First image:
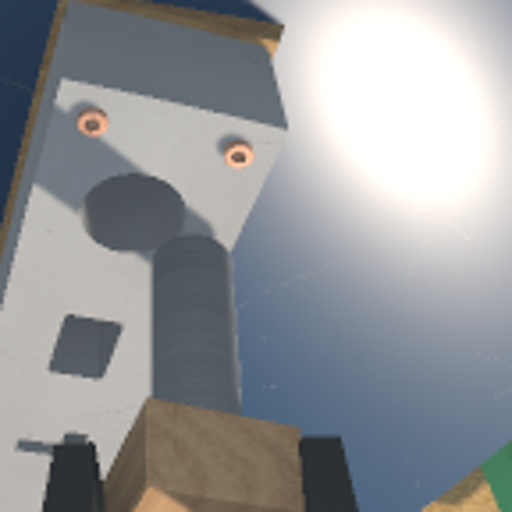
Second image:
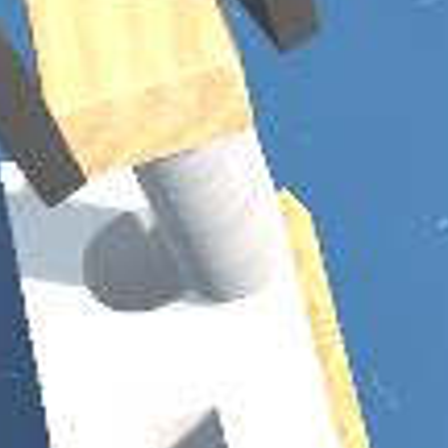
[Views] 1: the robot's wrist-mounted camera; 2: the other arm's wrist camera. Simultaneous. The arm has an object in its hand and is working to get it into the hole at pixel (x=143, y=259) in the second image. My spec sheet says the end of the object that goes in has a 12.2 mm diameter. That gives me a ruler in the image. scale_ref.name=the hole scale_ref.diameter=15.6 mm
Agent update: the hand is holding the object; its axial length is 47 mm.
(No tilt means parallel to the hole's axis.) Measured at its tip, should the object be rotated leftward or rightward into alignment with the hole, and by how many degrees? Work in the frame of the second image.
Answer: Leftward, 2°
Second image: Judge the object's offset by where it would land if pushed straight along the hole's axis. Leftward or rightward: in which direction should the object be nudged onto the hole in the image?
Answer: Leftward
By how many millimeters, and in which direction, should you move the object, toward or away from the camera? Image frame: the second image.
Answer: 7 mm away from the camera
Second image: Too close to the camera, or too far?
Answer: Too close.
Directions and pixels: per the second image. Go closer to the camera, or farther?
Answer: Farther.
